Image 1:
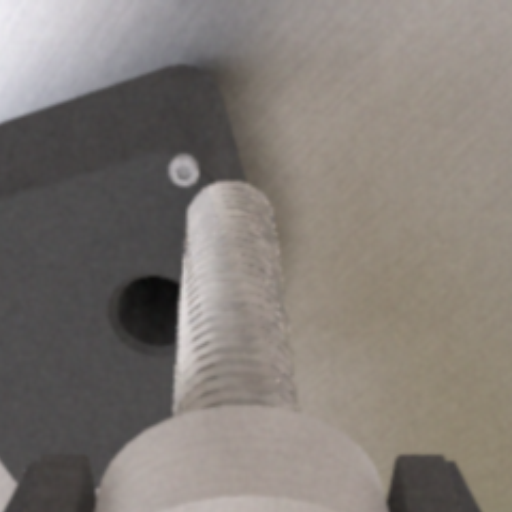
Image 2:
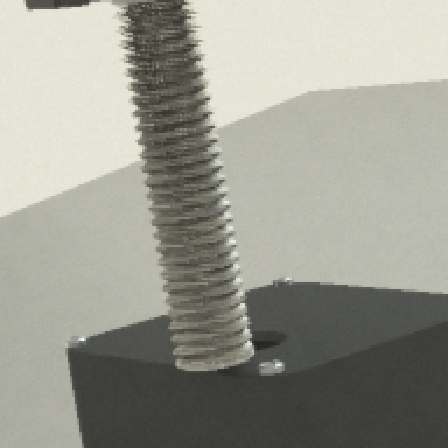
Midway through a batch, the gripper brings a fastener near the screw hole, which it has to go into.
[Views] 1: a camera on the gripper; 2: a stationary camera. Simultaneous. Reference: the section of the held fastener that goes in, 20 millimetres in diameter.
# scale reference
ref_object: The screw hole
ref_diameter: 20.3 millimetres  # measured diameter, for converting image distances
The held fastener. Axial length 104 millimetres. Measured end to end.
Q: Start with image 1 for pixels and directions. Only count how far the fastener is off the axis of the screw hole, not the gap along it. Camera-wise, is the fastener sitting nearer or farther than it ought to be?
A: nearer

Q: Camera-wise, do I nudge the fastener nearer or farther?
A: farther

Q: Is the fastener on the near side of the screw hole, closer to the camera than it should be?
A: Yes

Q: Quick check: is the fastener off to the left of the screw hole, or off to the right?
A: It's off to the right.

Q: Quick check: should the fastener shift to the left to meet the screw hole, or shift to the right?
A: It should shift to the left.

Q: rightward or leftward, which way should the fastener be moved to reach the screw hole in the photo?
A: leftward

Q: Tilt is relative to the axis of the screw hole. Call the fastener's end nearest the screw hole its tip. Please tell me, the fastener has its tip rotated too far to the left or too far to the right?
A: Too far to the left.

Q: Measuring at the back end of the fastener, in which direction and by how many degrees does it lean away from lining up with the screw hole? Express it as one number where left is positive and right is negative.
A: -2°
